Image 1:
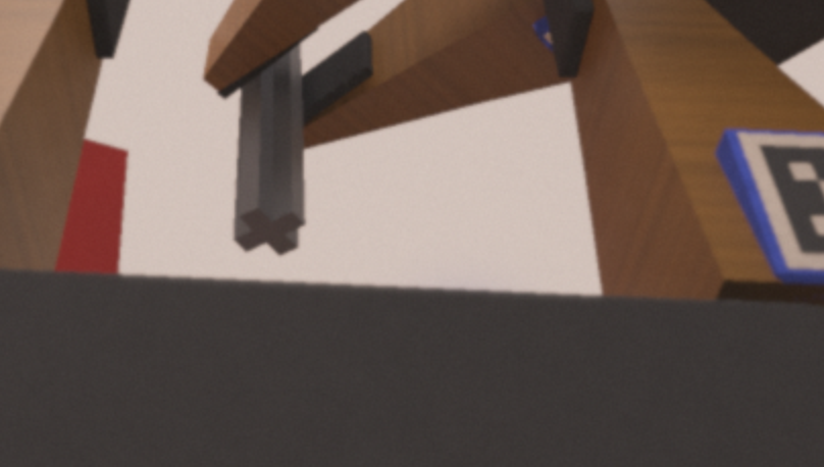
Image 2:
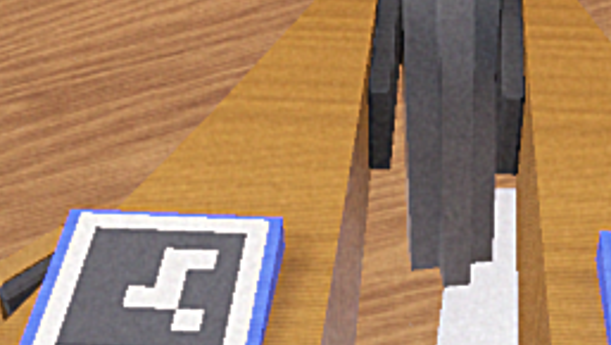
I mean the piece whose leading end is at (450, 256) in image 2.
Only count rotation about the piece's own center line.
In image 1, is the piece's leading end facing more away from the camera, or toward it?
toward
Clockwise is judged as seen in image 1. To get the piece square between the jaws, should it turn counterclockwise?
yes
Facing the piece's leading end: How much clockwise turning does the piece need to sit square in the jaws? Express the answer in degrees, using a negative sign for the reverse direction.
-11
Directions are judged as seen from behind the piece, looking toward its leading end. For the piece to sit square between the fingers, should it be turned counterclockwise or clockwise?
clockwise
